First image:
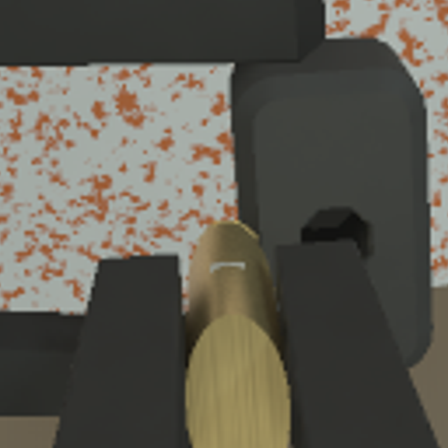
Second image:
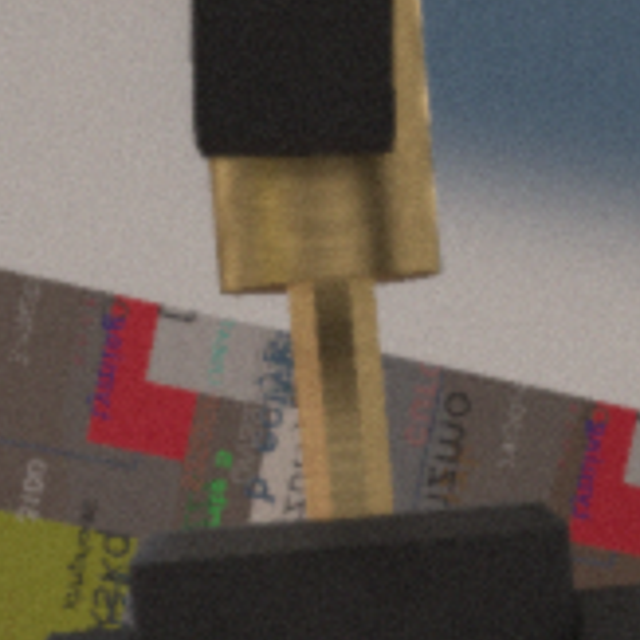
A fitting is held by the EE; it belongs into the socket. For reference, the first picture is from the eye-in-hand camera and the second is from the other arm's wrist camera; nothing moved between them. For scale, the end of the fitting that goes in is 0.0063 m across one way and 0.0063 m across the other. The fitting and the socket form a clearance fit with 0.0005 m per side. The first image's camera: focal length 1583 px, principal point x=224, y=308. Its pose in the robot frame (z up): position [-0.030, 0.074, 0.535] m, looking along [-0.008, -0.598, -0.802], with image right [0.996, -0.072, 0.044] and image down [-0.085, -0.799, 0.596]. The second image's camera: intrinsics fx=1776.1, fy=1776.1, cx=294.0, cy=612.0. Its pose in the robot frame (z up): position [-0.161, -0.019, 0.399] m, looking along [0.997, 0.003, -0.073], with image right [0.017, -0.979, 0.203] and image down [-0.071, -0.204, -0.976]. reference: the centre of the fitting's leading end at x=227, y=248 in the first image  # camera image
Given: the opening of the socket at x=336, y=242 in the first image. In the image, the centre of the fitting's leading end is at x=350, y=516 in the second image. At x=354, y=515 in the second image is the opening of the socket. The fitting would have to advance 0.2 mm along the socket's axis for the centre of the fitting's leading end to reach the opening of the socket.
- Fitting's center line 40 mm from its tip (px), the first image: x=237, y=398
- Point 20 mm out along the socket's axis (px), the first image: x=355, y=307
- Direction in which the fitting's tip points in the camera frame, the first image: [-0.02, -0.34, 0.94]
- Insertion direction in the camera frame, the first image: [-0.02, -0.34, 0.94]
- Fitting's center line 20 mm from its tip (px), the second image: x=327, y=241
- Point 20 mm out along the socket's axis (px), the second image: x=333, y=263
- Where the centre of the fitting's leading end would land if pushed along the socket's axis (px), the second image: x=350, y=518
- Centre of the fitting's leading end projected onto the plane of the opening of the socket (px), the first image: x=227, y=247
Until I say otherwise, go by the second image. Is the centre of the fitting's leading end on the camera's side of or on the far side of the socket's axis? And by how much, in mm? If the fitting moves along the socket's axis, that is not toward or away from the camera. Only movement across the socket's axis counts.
Camera's side, 11.5 mm
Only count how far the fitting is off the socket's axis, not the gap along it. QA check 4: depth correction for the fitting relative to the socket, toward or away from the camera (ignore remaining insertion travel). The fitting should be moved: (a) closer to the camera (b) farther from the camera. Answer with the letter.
b
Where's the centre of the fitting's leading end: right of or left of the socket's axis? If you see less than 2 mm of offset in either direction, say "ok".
ok
